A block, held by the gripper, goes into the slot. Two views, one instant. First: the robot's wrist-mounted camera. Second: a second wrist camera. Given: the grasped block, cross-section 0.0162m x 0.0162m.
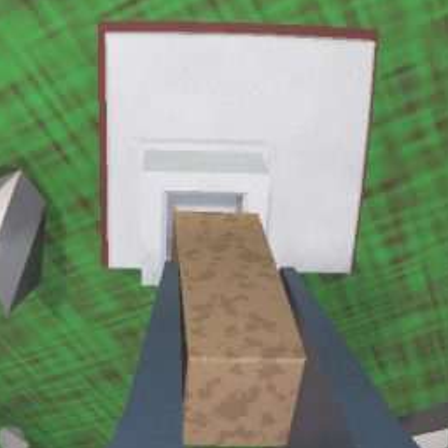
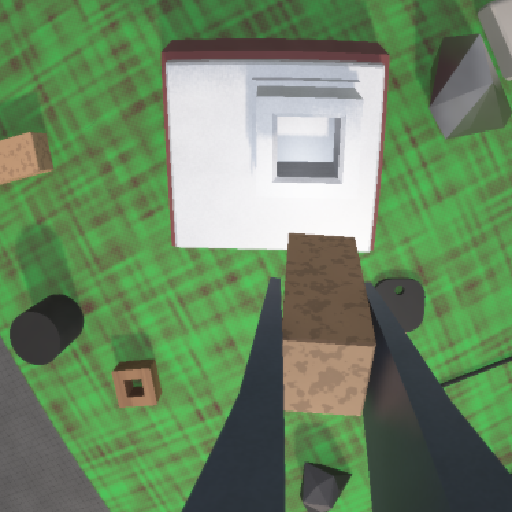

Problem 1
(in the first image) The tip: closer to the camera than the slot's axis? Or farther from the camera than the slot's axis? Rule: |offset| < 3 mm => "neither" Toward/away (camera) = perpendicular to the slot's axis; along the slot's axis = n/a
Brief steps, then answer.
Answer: The first image: tip at (212, 248), slot at (204, 231)
The second image: tip at (318, 264), slot at (308, 149)
Let g be the gap along the axis, d the offset away from the first image's camera, and s the offset to the right in the first image
s ≈ 1.5 mm
In the first image it looks 3.5 mm out along the axis: 0.4 g + 0.92 d - 0.01 s = 3.5
In the second image it looks 28.3 mm out along the axis: 0.29 g - 0.95 d - 0.07 s = 28.3
Solving: g = 45.6 mm, d = -16.0 mm
So: closer

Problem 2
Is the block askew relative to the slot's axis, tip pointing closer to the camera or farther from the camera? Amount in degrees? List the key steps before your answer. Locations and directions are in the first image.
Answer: If it were straight, the block would be seen about 25° from end-on
It's seen about 29° from end-on
Its tail end leans 29 - 25 = 4° farther from the camera, so its tip points closer to the camera
So: closer, 4 degrees

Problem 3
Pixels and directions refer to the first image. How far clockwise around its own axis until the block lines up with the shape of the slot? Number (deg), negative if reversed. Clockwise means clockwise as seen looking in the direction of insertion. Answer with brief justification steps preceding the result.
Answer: Across its tip, its midline runs from (173, 247) to (251, 249)
Matched to the slot, that would run from (173, 248) to (251, 248)
So it's rolled about 2° clockwise
So: -2

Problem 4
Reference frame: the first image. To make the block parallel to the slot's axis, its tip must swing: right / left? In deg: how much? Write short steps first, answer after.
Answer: Tip at (212, 248)
30 mm back along its center line: (229, 337)
If it were straight, that would be at (221, 329)
The difference has a component of 7.0 px right
At about 6.32 px/mm, that's 7.0 / 6.32 = 1.1 mm
Its tail end leans asin(1.1 / 30) = 2° that way, so its tip points left
So: right, 2 degrees
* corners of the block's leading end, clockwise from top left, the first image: (175, 211), (255, 214), (247, 283), (171, 281)
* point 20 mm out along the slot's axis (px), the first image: (207, 265)
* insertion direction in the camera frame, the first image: [0.11, -0.39, 0.92]
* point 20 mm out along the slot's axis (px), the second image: (312, 169)
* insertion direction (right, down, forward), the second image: [0.11, -0.45, 0.89]
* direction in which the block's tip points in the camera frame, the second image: [0.15, -0.40, 0.90]
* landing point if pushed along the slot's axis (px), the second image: (309, 197)
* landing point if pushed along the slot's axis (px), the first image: (203, 173)

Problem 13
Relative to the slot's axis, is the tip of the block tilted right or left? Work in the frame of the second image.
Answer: right

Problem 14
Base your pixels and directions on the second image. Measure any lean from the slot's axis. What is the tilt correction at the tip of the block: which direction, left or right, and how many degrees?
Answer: Left, 2°
